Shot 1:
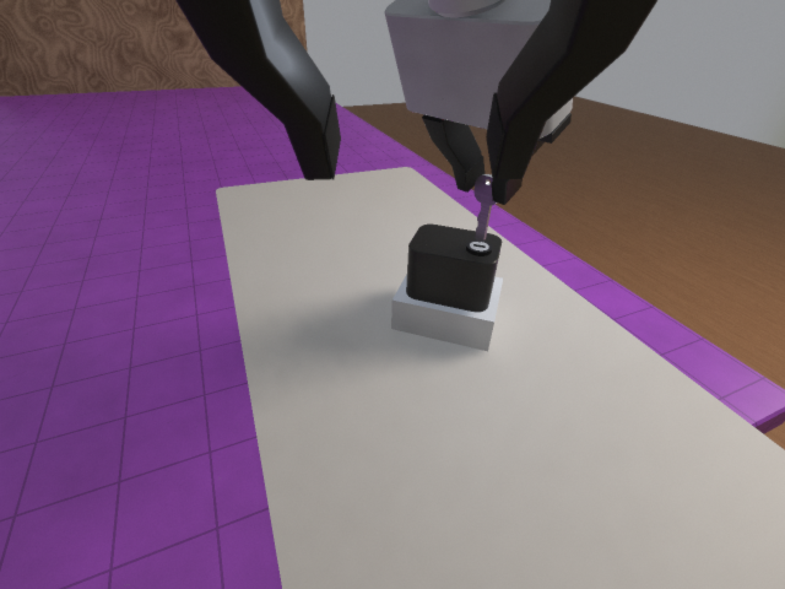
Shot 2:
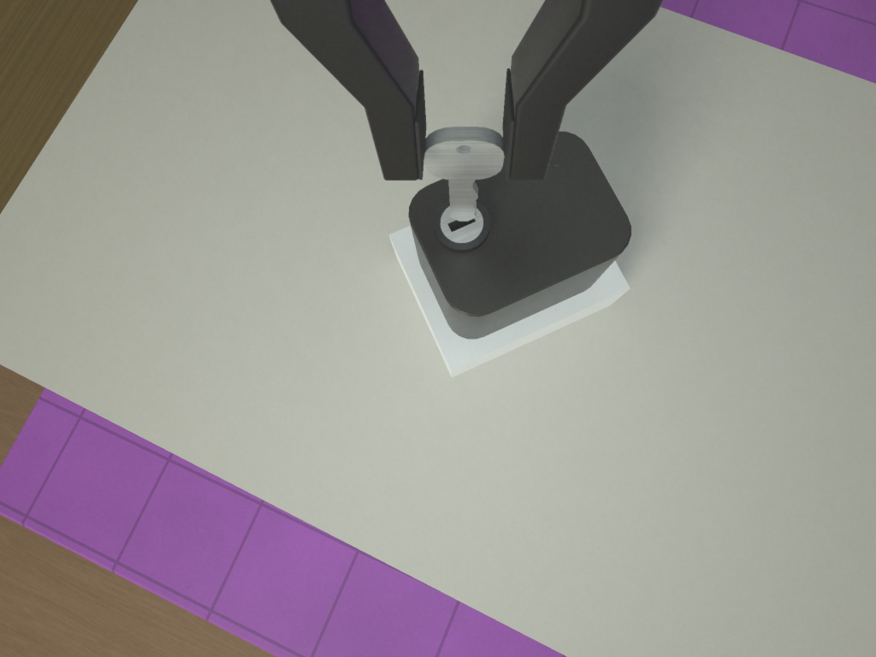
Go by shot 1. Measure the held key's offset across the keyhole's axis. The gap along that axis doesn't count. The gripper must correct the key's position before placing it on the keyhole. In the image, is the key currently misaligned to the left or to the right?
To the left
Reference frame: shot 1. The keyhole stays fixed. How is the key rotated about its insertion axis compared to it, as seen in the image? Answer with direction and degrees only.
clockwise 25 degrees
